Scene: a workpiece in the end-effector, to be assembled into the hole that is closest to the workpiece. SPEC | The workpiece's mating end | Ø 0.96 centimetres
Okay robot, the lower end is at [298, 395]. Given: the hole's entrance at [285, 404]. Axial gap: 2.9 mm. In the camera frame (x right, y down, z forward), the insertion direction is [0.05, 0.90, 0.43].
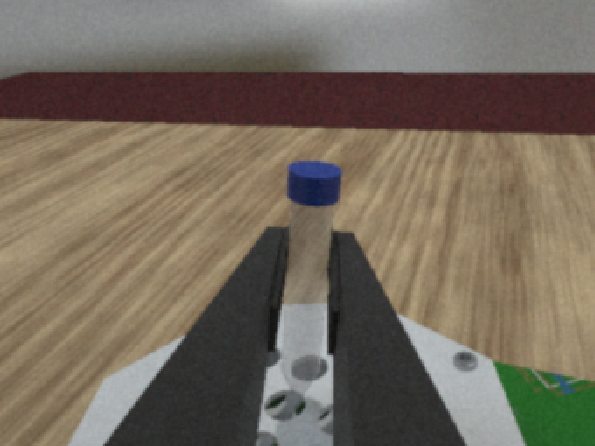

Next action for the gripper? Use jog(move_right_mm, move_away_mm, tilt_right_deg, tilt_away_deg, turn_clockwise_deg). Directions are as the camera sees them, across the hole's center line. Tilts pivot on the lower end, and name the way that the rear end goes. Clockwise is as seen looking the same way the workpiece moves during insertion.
jog(-3.7, 0.4, -8, 0, 0)
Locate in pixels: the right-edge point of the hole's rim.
[305, 401]
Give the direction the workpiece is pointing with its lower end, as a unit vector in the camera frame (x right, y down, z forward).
[-0.09, 0.91, 0.40]
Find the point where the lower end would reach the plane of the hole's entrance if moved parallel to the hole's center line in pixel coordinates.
[299, 403]
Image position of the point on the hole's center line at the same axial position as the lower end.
[283, 396]
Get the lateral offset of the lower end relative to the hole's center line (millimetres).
3.7 mm
